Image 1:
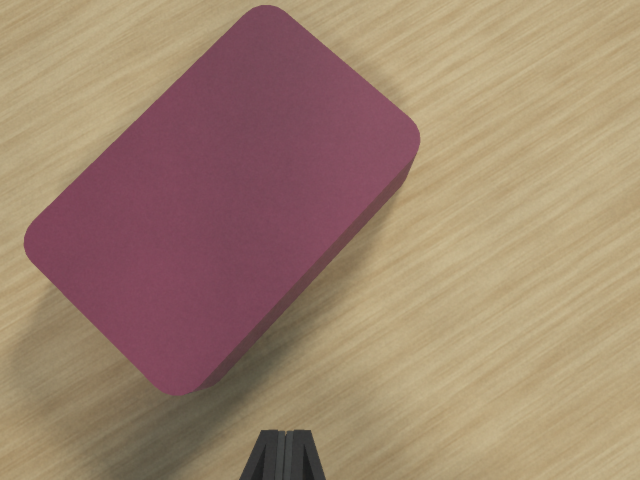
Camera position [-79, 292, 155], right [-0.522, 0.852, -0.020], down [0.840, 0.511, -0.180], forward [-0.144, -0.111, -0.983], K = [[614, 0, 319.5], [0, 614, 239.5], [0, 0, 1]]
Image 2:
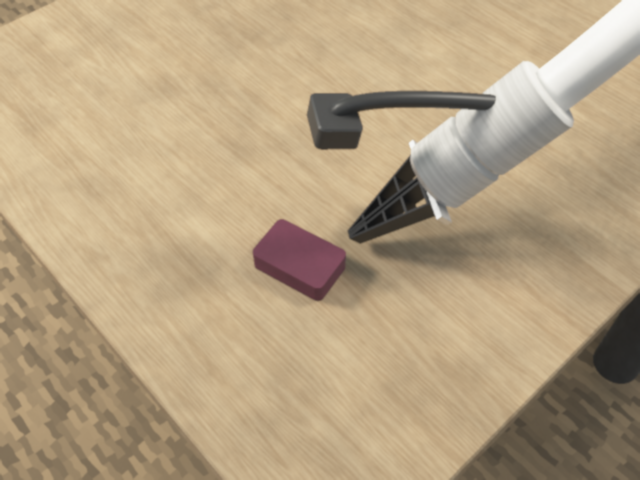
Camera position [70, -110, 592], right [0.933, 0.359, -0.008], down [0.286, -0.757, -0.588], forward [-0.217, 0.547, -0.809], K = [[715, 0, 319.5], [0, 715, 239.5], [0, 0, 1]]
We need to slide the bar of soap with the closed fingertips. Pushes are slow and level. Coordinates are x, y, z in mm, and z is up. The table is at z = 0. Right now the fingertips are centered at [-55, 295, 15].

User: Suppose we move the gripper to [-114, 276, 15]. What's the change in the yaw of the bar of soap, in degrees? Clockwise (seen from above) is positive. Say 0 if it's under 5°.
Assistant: -17
